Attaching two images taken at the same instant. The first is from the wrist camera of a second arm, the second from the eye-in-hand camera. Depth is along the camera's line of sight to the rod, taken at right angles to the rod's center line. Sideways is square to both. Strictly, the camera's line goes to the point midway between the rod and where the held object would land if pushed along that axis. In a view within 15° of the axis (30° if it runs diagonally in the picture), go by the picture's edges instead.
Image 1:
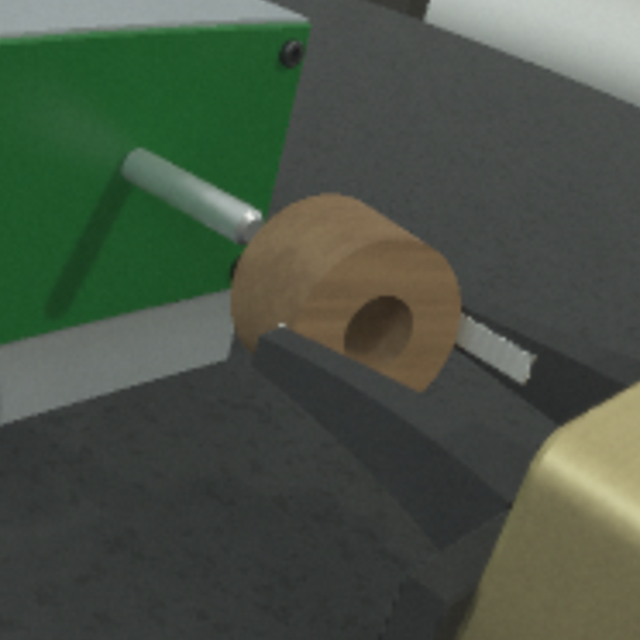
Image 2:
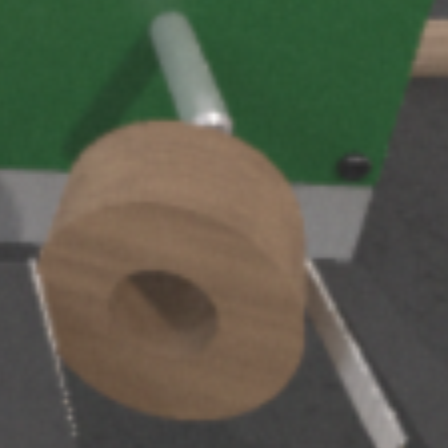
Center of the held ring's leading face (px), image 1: (313, 283)
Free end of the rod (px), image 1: (253, 230)
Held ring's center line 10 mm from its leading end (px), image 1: (348, 310)
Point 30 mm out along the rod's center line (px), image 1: (392, 312)
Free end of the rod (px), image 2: (211, 135)
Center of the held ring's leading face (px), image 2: (179, 221)
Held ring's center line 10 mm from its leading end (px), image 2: (170, 270)
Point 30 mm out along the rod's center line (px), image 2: (272, 291)
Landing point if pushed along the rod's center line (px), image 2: (147, 121)
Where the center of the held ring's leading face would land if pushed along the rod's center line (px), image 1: (217, 226)

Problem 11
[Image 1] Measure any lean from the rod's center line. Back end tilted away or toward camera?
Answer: toward

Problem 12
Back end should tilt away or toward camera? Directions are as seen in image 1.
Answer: away

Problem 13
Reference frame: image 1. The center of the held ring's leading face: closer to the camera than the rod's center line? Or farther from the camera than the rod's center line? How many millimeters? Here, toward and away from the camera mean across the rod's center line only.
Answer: 9 mm closer

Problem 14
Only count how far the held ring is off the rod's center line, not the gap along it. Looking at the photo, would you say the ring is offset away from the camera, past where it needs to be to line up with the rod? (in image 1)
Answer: No

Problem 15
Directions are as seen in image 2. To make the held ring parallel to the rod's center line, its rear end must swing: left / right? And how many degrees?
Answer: 15° right
